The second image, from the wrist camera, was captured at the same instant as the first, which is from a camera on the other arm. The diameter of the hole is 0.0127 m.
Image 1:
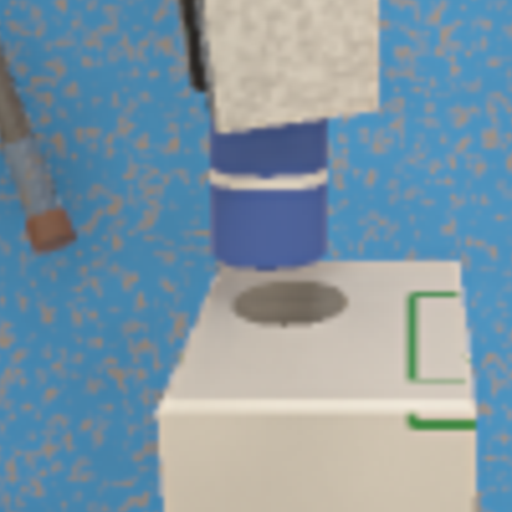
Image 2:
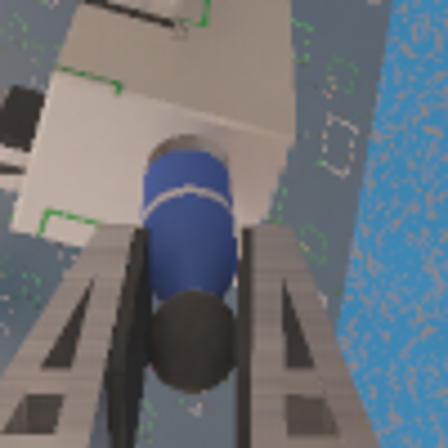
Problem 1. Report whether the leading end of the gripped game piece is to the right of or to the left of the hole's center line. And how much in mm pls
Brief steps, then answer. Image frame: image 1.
Leading end at [269, 256], hole at [290, 302]
Gap along the axis ≈ 5.6 mm
Pushed straight in, it lands at [271, 304]
Its miss has a component of 19.4 px to the left
Scale that way ≈ 9.18 px/mm
Offset = 19.4 / 9.18 = 2.1 mm
Final answer: 2.1 mm left
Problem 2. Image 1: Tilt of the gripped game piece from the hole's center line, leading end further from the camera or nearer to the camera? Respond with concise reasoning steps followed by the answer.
If it were straight, the gripped game piece would be seen about 69° from end-on
It's seen about 75° from end-on
Its rear end leans 75 - 69 = 6° further from the camera, so its leading end points nearer to the camera
Final answer: nearer
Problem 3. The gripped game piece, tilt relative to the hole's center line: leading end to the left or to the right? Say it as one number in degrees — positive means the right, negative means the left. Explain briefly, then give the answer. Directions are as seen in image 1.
Leading end at [269, 256]
10 mm back along its center line: [269, 165]
If it were straight, that would be at [266, 167]
The difference has a component of 2.6 px to the right
At about 9.49 px/mm, that's 2.6 / 9.49 = 0.3 mm
Its rear end leans asin(0.3 / 10) = 2° that way, so its leading end points to the left
Final answer: -2
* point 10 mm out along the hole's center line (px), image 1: [287, 216]
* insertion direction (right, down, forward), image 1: [0.00, 0.96, 0.27]
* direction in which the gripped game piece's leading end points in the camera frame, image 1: [-0.01, 0.99, 0.17]
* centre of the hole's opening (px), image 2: [189, 170]
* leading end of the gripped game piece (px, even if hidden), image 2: [186, 182]
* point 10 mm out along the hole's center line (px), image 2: [184, 214]
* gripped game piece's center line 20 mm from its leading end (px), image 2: [191, 288]
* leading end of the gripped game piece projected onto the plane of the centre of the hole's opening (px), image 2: [189, 158]
